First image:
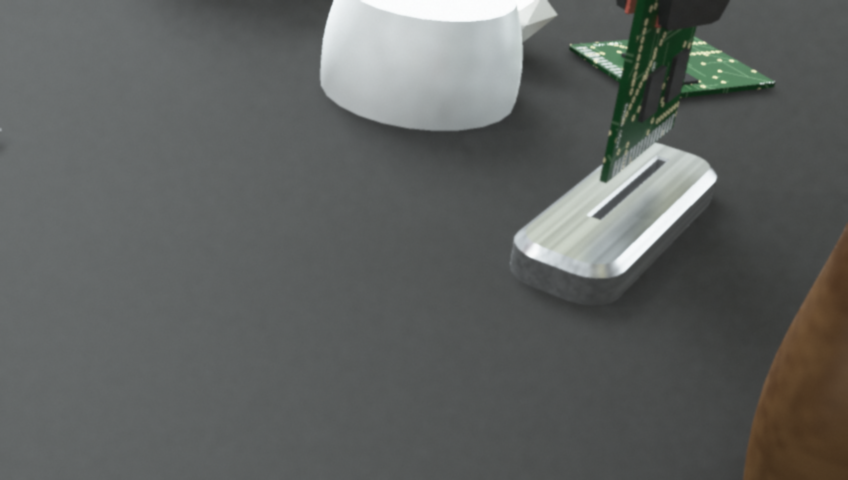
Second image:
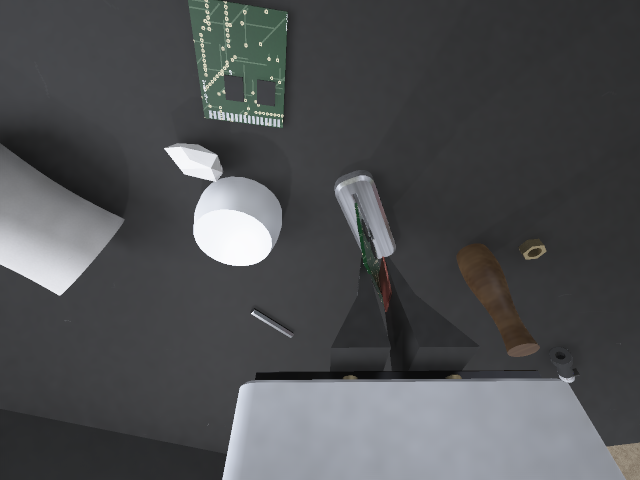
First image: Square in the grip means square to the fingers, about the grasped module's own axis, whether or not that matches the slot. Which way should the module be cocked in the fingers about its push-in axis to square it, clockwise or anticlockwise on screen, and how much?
clockwise, 22°
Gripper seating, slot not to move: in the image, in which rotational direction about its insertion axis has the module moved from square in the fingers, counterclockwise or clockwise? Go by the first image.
Counterclockwise
